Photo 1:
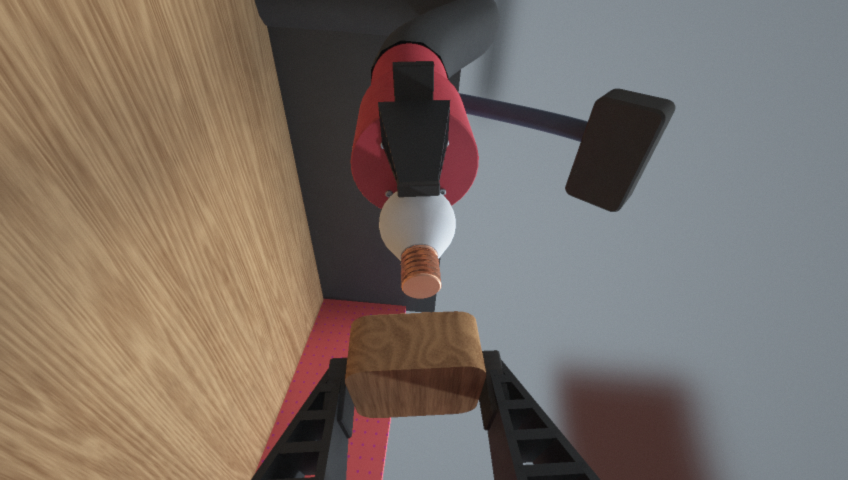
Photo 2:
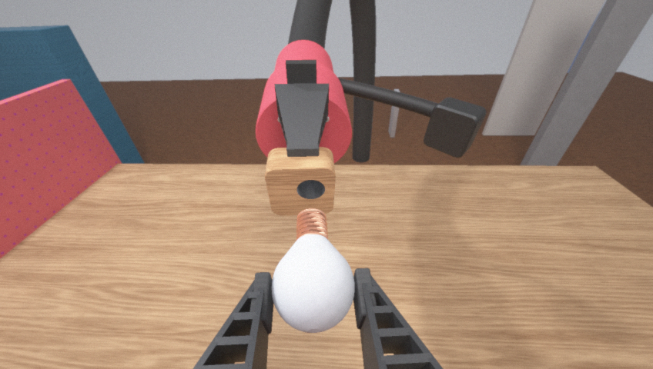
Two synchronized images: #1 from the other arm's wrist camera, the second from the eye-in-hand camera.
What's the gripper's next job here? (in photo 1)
It's lined up and straight, so push it straight in.
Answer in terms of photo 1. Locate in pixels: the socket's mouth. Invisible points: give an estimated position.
[424, 334]
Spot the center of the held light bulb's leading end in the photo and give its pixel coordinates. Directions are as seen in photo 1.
[421, 287]
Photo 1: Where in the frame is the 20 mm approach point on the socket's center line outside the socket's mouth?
[421, 289]
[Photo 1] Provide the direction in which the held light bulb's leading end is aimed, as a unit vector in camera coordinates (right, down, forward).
[0.05, 0.70, -0.71]
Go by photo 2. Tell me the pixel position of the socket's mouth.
[310, 189]
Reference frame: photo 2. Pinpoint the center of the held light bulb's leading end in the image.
[311, 217]
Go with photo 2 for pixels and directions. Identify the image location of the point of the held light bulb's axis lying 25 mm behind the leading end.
[312, 257]
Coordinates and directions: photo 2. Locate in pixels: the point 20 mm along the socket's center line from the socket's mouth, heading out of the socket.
[311, 215]
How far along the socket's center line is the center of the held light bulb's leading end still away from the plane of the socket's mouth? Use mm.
21.2 mm
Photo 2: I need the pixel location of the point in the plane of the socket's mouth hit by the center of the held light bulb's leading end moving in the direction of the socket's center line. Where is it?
[310, 189]
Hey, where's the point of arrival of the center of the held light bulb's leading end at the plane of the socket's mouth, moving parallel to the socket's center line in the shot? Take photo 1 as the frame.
[424, 334]
